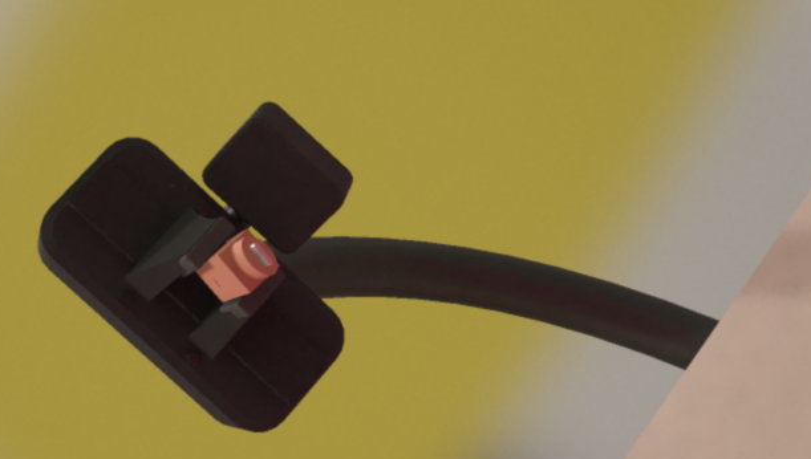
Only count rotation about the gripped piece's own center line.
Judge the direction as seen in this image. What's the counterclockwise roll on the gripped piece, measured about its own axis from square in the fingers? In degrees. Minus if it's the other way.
-6
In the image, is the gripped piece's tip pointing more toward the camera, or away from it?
toward
